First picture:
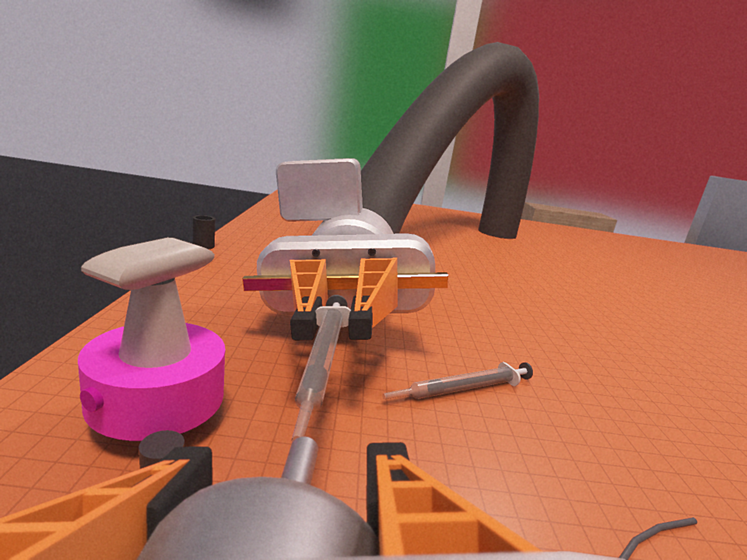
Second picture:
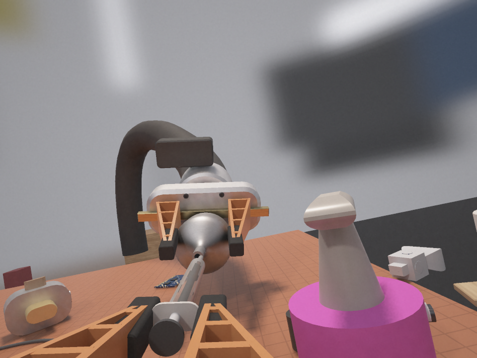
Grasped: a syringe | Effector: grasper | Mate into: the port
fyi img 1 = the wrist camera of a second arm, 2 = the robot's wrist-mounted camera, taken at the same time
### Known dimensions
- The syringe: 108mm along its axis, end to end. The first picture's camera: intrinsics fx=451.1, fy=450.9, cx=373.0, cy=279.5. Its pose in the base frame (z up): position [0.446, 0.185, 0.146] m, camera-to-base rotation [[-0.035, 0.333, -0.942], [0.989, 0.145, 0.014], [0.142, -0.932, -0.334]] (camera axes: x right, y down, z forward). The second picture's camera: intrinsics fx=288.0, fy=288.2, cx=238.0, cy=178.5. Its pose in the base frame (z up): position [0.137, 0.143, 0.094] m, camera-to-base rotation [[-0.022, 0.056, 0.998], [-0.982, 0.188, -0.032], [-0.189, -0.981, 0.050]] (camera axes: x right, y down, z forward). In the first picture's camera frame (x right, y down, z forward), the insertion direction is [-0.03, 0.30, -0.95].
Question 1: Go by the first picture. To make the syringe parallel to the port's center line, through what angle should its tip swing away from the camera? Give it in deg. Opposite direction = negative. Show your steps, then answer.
Tip at (297, 440)
50 mm back along its center line: (321, 358)
If it were straight, that would be at (321, 359)
The difference has a component of 1.1 px nearer to the camera
At about 2.26 px/mm, that's 1.1 / 2.26 = 0.5 mm
Its back end leans asin(0.5 / 50) = 1° that way, so its tip points further from the camera
Answer: -1
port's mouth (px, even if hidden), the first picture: (304, 448)
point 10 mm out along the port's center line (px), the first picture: (310, 426)
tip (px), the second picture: (201, 257)
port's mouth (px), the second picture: (197, 256)
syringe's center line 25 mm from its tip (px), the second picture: (196, 267)
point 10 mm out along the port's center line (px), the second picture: (195, 260)
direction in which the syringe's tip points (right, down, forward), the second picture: [-0.03, 0.04, 1.00]
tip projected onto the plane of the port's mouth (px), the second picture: (201, 256)
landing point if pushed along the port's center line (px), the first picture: (294, 447)
